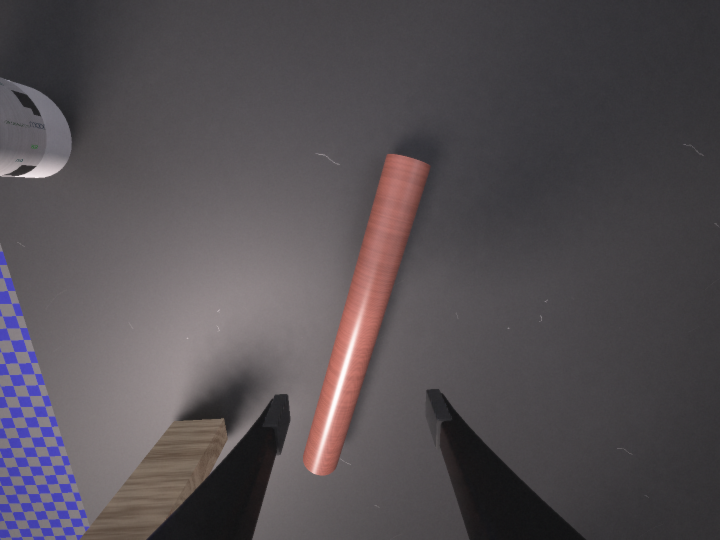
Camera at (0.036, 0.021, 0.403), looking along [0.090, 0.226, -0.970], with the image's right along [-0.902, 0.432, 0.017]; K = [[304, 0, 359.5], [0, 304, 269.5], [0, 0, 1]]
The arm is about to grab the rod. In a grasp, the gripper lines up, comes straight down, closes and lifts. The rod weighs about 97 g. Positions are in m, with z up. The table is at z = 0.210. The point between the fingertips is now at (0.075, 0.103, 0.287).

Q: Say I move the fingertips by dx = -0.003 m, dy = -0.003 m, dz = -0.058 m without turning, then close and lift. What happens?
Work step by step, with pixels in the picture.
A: Open fingertips: (310, 337) and (406, 334)
Their height above the table: 0.019 m
Way in: clear.
The fingers overlap it by 0.007 m from their tips.
They meet a corner or a slope.
That's too steep for friction to hold.
Answer: It slips out of the fingers as they lift.

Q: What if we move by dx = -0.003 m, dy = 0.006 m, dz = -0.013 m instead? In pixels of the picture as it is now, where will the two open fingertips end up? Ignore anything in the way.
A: (306, 396) and (429, 392)

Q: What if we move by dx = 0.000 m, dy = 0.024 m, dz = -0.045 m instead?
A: (324, 387) and (423, 384)

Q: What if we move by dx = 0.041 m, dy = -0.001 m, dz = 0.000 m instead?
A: (208, 439) and (341, 434)

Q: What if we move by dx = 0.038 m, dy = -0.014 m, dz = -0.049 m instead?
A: (239, 357) and (340, 353)
